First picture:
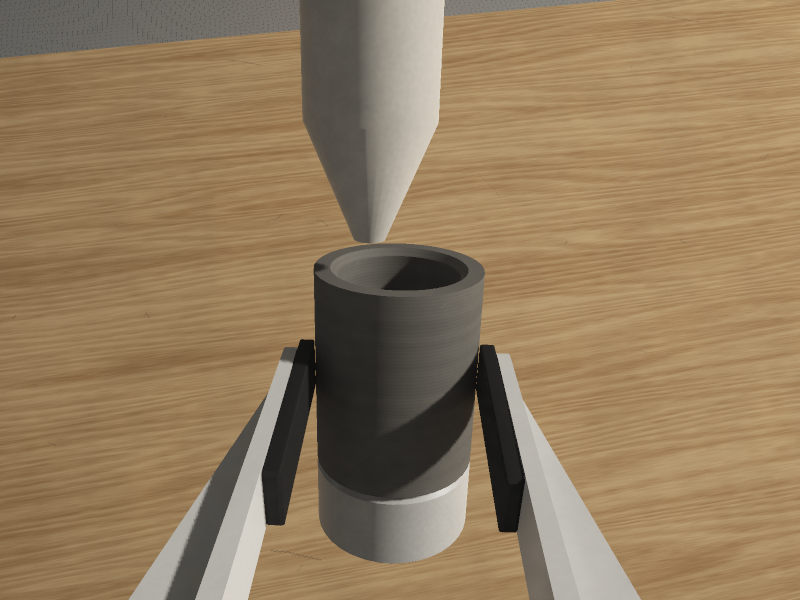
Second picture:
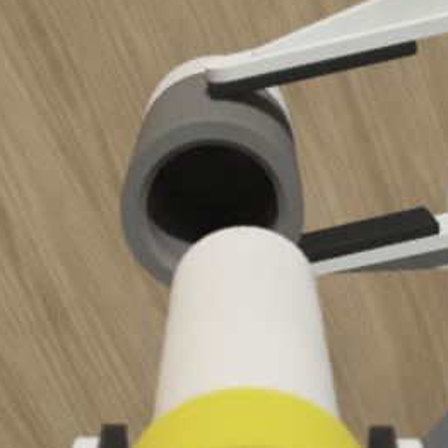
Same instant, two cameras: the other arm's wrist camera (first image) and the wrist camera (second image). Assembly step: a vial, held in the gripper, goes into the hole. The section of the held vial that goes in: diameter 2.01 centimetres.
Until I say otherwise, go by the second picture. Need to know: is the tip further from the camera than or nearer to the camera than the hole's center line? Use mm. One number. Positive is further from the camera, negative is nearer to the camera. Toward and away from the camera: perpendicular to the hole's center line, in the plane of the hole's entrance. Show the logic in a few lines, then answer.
The second picture: tip at [243, 250], hole at [212, 212]
The first picture: tip at [369, 238], hole at [399, 266]
Let g be the gap along the axis, d the offset away from the second picture's camera, and s the offset to the right in the second picture
s ≈ 4.9 mm
In the second picture it looks 5.3 mm out along the axis: 0.32 g + 0.95 d - 0.04 s = 5.3
In the first picture it looks 4.3 mm out along the axis: 0.95 g + 0.07 d - 0.3 s = 4.3
Solving: g = 5.8 mm, d = 3.8 mm
Final answer: +3.8
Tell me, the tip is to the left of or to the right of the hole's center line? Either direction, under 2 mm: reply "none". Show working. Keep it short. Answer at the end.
Tip at [243, 250], hole at [212, 212]
Gap along the axis ≈ 5.8 mm
Pushed straight in, it lands at [243, 237]
Its miss has a component of 32.0 px to the right
Scale that way ≈ 6.47 px/mm
Offset = 32.0 / 6.47 = 4.9 mm
Final answer: Right
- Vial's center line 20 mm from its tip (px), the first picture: [371, 107]
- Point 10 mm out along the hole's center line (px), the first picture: [401, 207]
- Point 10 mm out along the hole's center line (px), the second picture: [210, 234]
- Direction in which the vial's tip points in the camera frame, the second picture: [-0.01, -0.44, 0.90]
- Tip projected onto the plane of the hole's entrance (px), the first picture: [369, 273]
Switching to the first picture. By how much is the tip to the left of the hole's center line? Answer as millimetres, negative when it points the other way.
+5.0
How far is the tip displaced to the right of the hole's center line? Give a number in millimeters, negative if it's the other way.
-5.0
